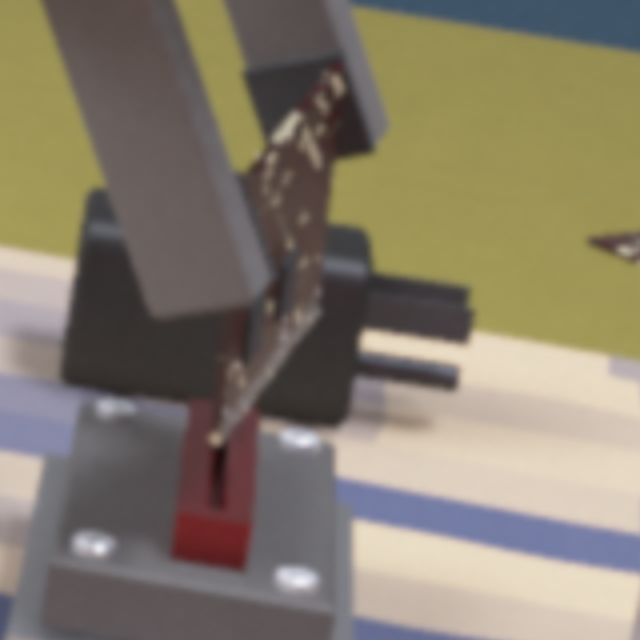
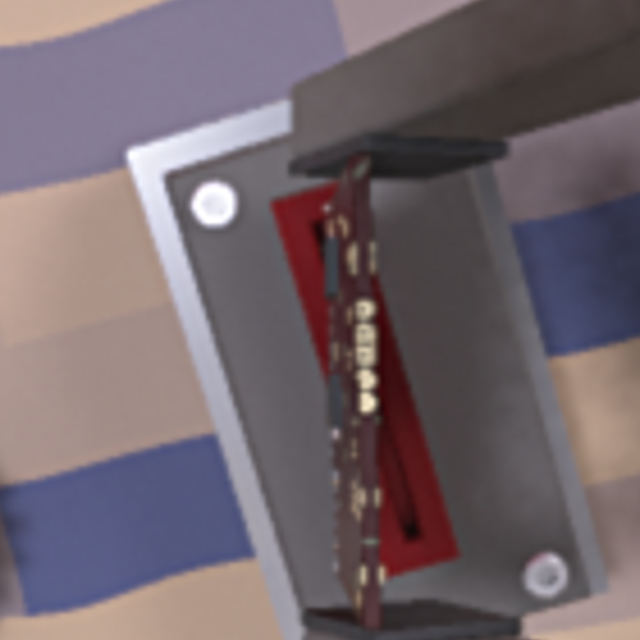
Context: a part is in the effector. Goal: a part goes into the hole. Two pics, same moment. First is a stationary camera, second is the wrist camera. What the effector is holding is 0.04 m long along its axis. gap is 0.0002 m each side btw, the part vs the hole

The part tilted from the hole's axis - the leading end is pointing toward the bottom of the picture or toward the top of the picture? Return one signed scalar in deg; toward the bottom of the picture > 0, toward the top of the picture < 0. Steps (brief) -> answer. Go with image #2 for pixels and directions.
Leading end at [337, 391]
30 mm back along its center line: [358, 390]
If it were straight, that would be at [359, 454]
The difference has a component of 62.5 px toward the top of the picture
At about 10.3 px/mm, that's 62.5 / 10.3 = 6.1 mm
Its tail end leans asin(6.1 / 30) = 12° that way, so its leading end points toward the bottom of the picture
Answer: +12
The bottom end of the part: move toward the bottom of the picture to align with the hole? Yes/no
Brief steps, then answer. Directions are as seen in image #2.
Leading end at [337, 391], hole at [367, 384]
Gap along the axis ≈ 13.6 mm
Pushed straight in, it lands at [329, 369]
Its miss has a component of 14.3 px toward the top of the picture
Scale that way ≈ 7.86 px/mm
Offset = 14.3 / 7.86 = 1.8 mm
Answer: Yes
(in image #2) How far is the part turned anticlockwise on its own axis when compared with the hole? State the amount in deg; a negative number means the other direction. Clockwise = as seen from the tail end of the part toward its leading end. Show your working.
Across its leading end, its midline runs from [333, 212] to [342, 571]
Matched to the hole, that would run from [284, 220] to [391, 563]
So it's rolled about 16° clockwise
Answer: -16
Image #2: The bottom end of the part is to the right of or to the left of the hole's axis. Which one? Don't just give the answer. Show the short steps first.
Leading end at [337, 391], hole at [367, 384]
Gap along the axis ≈ 13.6 mm
Pushed straight in, it lands at [329, 369]
Its miss has a component of 37.8 px to the left
Scale that way ≈ 8.03 px/mm
Offset = 37.8 / 8.03 = 4.7 mm
Answer: Left
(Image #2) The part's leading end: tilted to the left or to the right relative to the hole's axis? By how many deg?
0°
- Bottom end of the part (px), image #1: [264, 378]
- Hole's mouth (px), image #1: [220, 459]
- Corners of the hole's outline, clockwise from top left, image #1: [217, 411], [231, 414], [223, 509], [209, 507]
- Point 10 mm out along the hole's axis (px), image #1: [231, 391]
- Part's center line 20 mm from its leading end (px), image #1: [278, 249]
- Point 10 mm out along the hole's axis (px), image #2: [375, 400]
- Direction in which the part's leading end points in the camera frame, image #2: [0.04, 0.02, 1.00]
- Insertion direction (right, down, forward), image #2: [0.04, -0.18, 0.98]
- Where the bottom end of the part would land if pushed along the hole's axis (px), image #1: [248, 471]
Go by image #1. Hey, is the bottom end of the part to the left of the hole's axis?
No
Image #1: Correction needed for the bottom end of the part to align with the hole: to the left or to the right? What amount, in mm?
Left, 4.0 mm
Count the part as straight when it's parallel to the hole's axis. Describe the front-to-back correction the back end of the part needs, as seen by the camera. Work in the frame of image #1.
Leaning away from the camera
